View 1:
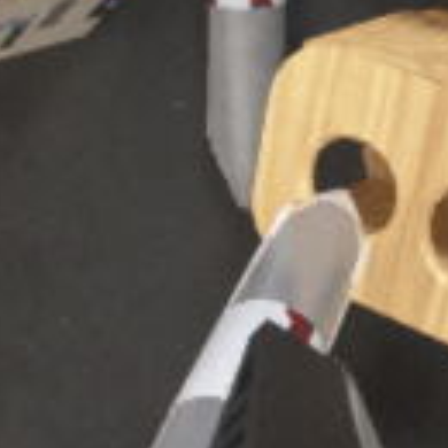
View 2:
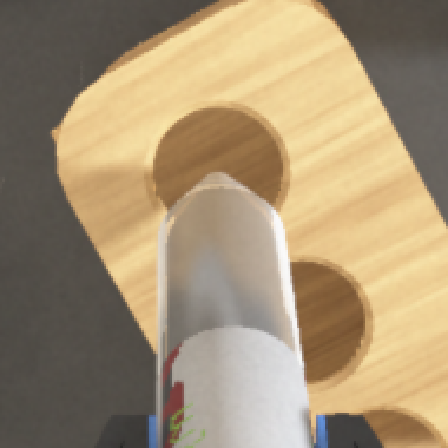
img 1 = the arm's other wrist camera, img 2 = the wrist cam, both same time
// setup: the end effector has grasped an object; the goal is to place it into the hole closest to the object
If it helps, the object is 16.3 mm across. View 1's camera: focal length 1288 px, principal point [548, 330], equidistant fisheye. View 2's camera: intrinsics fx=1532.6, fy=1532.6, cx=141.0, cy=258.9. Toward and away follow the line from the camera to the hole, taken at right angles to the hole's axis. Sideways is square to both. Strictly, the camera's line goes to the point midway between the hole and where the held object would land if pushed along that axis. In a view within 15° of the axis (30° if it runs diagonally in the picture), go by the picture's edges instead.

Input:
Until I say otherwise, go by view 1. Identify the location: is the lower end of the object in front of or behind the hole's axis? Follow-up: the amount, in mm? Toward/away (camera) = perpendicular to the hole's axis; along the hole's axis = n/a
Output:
In front, 0.4 mm
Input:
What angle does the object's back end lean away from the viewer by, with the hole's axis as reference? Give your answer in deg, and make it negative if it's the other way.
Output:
-10
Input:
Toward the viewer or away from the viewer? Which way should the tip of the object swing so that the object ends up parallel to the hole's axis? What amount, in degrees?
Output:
Toward, 10°
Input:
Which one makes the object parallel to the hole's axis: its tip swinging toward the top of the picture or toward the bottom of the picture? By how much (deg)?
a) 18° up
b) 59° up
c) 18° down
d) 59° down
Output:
c
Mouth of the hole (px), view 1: [348, 189]
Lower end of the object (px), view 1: [340, 199]
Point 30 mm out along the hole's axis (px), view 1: [249, 242]
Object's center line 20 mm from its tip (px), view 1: [311, 259]
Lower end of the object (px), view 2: [217, 185]
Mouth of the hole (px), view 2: [217, 173]
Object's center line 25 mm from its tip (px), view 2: [224, 287]
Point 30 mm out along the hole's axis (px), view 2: [209, 215]
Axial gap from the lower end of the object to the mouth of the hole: 4.0 mm
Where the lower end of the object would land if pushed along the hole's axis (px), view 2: [217, 180]
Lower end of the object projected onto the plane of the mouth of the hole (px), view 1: [352, 193]
